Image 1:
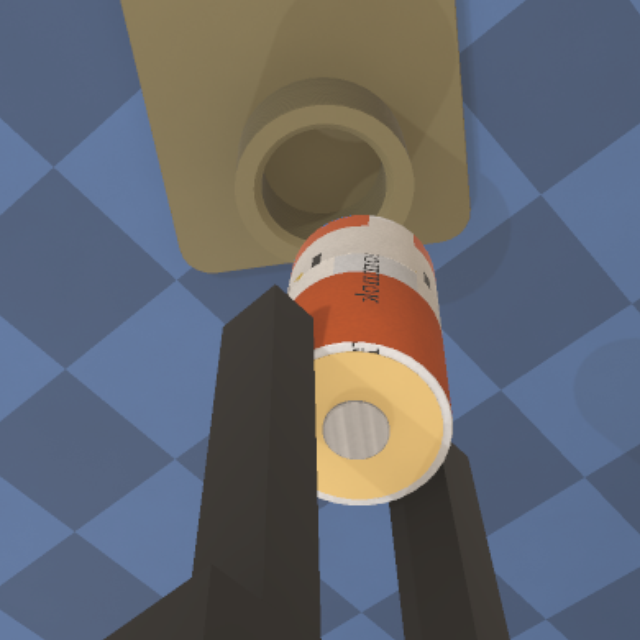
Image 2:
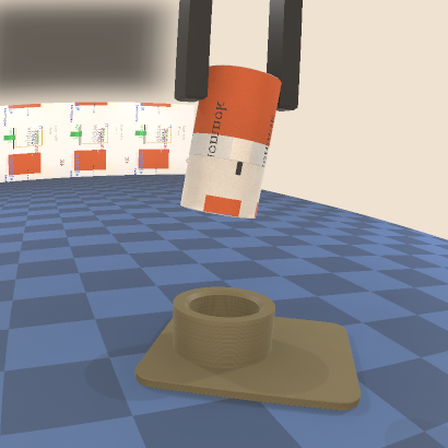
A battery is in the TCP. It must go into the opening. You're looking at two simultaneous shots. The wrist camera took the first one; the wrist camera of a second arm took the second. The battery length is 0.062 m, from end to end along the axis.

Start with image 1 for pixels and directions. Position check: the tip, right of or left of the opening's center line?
Right
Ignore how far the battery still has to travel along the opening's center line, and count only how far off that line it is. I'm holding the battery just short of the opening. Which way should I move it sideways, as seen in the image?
Left.
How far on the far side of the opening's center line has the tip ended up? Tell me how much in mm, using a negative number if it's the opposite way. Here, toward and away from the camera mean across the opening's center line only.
4
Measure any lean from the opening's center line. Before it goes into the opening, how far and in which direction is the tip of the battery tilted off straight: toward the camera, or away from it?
7° away from the camera
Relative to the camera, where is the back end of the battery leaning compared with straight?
Toward the camera
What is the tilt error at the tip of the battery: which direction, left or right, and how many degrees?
Right, 5°
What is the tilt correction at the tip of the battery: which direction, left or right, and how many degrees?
Left, 5°
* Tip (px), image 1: [362, 281]
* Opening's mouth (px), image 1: [324, 190]
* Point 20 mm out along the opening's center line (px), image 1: [327, 223]
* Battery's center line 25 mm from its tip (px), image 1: [360, 331]
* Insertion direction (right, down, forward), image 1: [-0.01, -0.47, 0.88]
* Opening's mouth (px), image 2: [224, 302]
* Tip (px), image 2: [217, 211]
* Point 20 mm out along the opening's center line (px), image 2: [226, 261]
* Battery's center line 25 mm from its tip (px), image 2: [228, 155]
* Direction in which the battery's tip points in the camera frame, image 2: [-0.18, 0.93, 0.33]
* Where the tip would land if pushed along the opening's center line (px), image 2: [213, 306]
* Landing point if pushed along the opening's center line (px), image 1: [351, 199]
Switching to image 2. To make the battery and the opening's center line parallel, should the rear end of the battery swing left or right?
Left
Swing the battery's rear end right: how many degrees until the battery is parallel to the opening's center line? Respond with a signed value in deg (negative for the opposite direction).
-7
